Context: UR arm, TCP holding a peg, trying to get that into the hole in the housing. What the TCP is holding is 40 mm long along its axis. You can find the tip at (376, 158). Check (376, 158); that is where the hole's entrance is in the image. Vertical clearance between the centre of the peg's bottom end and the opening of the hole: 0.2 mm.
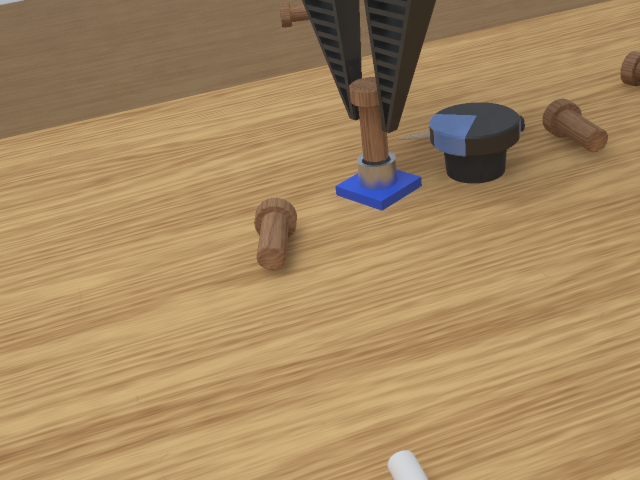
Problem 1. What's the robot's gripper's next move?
It's lined up and straight, so push it straight in.
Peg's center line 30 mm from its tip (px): (371, 103)
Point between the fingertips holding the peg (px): (373, 123)
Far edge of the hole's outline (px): (375, 152)
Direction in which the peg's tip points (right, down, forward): [0.11, 0.86, 0.50]
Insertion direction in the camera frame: [0.11, 0.86, 0.50]
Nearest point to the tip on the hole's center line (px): (376, 158)
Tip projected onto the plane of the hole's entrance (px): (376, 158)
